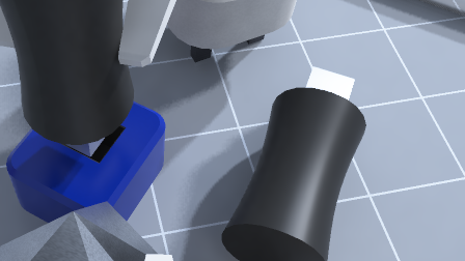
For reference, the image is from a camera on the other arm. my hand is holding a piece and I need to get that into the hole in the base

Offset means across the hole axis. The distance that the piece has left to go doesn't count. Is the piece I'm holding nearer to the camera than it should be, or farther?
It's nearer than it should be.
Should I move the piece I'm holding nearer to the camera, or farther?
I should move it farther.
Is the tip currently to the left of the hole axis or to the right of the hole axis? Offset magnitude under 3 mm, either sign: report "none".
none
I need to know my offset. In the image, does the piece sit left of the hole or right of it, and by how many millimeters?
Left of it, 2.2 mm
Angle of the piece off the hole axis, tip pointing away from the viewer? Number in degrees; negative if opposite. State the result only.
0
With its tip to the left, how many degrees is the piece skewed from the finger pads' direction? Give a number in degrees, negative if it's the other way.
0
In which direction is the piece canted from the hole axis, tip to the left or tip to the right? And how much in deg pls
0°
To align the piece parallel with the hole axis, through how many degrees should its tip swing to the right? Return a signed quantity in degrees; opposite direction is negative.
0
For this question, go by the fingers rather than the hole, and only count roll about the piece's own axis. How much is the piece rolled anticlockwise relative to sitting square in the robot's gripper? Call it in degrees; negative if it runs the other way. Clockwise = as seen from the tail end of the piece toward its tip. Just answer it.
-19
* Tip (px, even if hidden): [83, 130]
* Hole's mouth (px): [91, 134]
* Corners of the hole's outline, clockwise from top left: [85, 108], [124, 127], [99, 162], [58, 141]
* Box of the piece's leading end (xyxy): [51, 106, 114, 156]
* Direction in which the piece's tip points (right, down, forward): [-0.02, 0.53, 0.85]
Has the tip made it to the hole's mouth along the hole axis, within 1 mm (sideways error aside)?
No
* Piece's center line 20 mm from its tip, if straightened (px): [76, 85]
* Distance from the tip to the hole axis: 3.4 mm
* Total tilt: 0°
